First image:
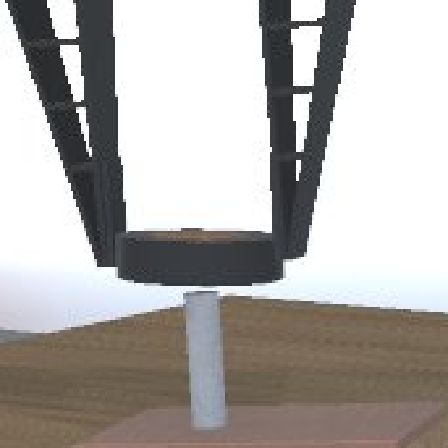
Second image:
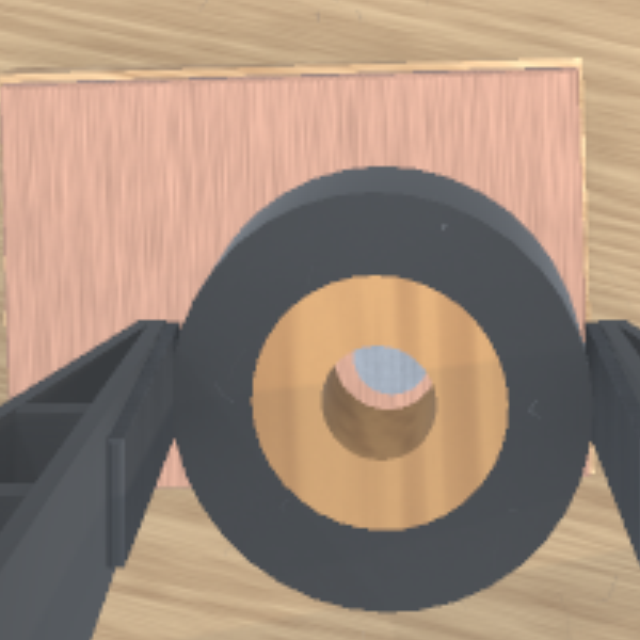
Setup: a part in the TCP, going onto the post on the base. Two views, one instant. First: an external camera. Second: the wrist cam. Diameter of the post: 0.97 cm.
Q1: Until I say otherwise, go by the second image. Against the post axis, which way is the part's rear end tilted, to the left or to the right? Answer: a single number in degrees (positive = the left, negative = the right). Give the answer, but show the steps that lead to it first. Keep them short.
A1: Leading end at (386, 357)
10 mm back along its center line: (380, 394)
If it were straight, that would be at (386, 392)
The difference has a component of 6.6 px to the left
At about 8.86 px/mm, that's 6.6 / 8.86 = 0.7 mm
Its rear end leans asin(0.7 / 10) = 4° that way, so its leading end points to the right
So: 4
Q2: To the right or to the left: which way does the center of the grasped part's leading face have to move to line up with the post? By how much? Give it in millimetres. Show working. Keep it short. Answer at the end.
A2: Leading end at (386, 357), post at (391, 355)
Gap along the axis ≈ 4.2 mm
Pushed straight on, it lands at (386, 343)
Its miss has a component of 5.4 px to the left
Scale that way ≈ 7.97 px/mm
Offset = 5.4 / 7.97 = 0.7 mm
So: 0.7 mm right
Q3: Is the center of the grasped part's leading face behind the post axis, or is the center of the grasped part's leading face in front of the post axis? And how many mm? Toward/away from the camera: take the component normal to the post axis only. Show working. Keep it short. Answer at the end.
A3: The second image: leading end at (386, 357), post at (391, 355)
The first image: leading end at (200, 278), post at (201, 292)
Let g be the gap along the axis, d the offset away from the second image's camera, and s the offset to the right in the second image
s ≈ -0.7 mm
In the second image it looks 0.1 mm out along the axis: 0.37 g + 0.93 d + 0.01 s = 0.1
In the first image it looks 4.0 mm out along the axis: 1.0 g + 0.09 d + 0.03 s = 4.0
Solving: g = 4.2 mm, d = -1.5 mm
So: 1.5 mm in front
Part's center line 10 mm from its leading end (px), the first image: (200, 242)
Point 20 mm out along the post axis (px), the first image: (196, 221)
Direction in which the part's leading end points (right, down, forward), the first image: [-0.01, 0.98, 0.21]
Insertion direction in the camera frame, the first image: [0.07, 0.98, 0.21]
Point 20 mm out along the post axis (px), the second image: (393, 430)
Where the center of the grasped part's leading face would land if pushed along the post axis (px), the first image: (201, 293)
